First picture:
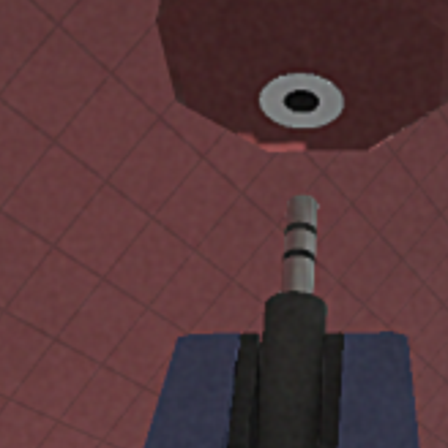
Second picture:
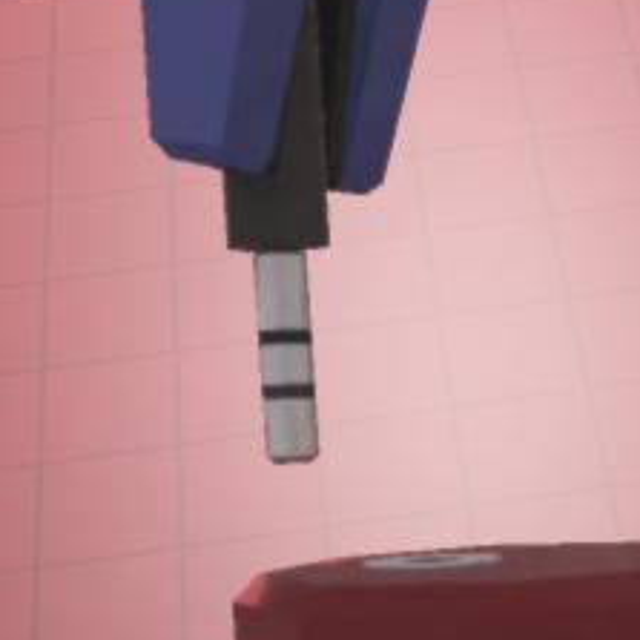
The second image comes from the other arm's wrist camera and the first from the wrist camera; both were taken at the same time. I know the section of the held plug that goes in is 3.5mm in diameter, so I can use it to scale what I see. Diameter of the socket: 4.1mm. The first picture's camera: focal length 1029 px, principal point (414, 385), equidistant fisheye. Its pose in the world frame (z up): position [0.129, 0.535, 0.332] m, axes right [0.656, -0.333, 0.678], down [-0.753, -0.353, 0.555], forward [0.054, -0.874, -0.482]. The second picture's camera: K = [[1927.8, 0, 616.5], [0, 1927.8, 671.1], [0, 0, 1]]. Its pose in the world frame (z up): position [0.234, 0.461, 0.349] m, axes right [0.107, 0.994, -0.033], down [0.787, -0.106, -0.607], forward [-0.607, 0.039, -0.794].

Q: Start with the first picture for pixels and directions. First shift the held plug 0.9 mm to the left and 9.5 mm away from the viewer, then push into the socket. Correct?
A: No. That move goes the wrong way. Shift the held plug 0.9 mm to the left and 9.5 mm toward the viewer. Then slide it straight in.
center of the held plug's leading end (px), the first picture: (302, 200)
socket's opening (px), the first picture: (301, 101)
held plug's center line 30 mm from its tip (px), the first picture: (289, 445)
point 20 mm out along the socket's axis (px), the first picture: (290, 253)
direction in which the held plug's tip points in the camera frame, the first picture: [-0.01, -0.90, 0.43]
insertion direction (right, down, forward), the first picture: [-0.01, -0.90, 0.43]
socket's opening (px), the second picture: (431, 560)
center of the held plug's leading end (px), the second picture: (293, 463)
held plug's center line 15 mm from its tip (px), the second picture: (278, 232)
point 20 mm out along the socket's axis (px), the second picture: (413, 247)
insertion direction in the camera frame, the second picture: [0.04, 0.99, 0.14]
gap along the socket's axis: 6.6 mm
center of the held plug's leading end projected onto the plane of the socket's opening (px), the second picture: (300, 563)
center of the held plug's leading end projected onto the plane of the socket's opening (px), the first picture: (305, 154)
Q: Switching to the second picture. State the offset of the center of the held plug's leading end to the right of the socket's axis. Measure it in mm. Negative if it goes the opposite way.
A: -8.6
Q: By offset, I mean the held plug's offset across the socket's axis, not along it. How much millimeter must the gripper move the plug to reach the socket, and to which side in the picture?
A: 8.6 mm to the right
